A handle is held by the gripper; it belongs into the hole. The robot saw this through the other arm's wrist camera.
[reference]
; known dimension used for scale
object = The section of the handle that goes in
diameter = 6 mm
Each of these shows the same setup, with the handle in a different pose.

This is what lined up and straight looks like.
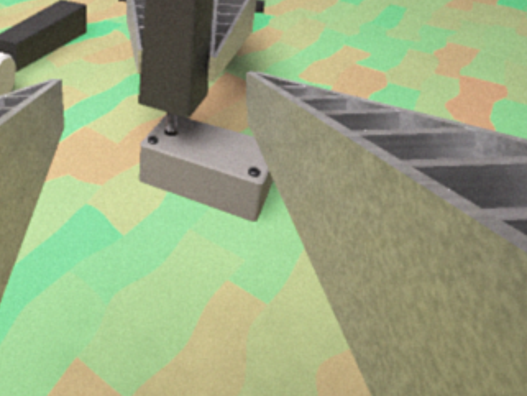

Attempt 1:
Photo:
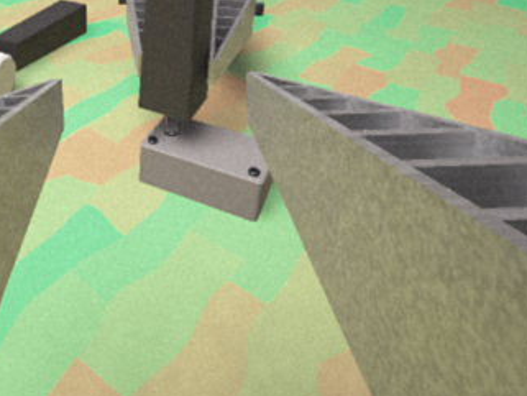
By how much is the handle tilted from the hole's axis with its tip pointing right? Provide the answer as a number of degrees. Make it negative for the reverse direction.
0
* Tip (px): (171, 131)
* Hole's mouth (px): (171, 132)

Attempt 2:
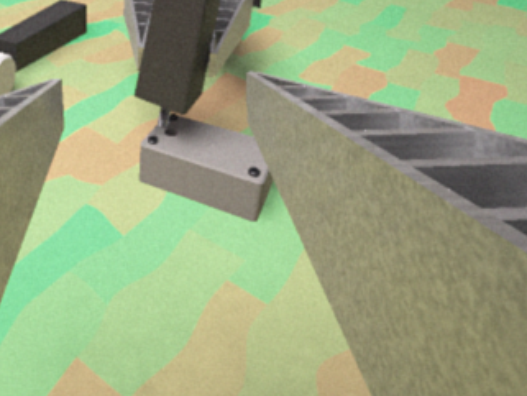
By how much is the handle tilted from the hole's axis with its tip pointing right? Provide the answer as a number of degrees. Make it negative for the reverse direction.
-7
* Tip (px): (162, 124)
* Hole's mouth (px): (171, 132)

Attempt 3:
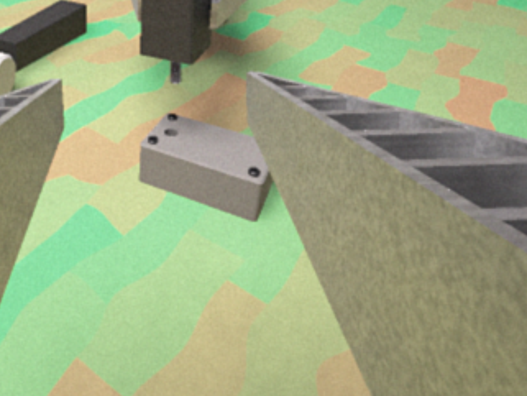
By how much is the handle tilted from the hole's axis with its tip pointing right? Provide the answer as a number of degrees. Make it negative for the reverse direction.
2
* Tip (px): (175, 81)
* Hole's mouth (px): (171, 132)

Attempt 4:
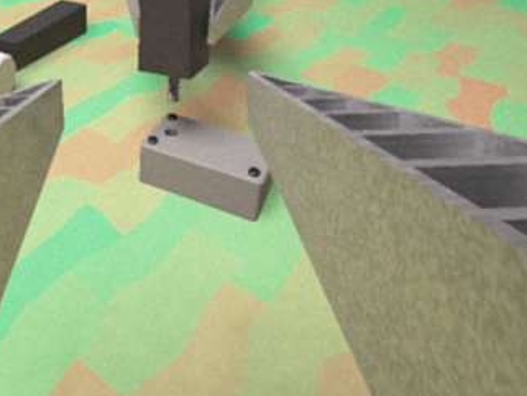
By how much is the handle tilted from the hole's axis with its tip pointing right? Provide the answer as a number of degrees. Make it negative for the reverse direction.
3
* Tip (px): (173, 100)
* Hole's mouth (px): (171, 132)

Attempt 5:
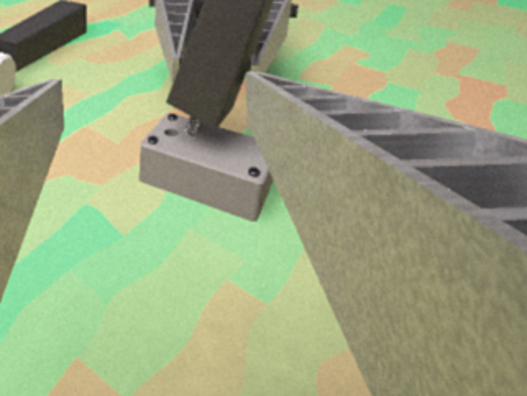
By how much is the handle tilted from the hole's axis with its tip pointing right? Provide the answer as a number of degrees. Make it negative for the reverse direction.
-14
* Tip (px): (189, 132)
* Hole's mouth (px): (171, 132)

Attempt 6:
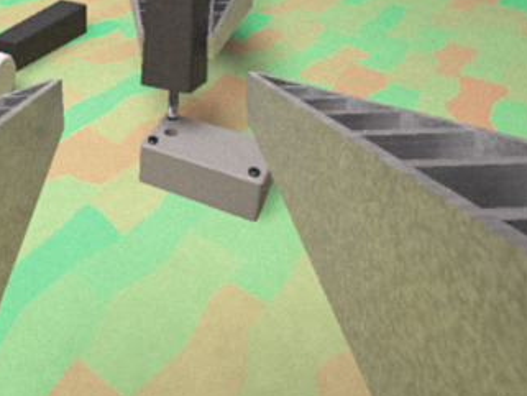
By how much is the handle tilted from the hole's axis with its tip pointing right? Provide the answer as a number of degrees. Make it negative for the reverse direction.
1
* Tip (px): (172, 115)
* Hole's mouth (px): (171, 132)

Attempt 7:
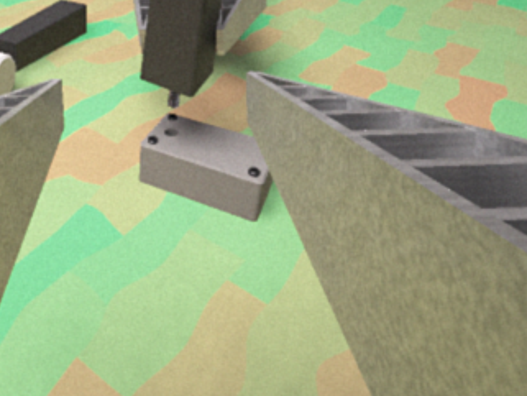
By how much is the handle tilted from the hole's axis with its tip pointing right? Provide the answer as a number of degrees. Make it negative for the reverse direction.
-3
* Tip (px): (173, 105)
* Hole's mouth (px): (171, 132)
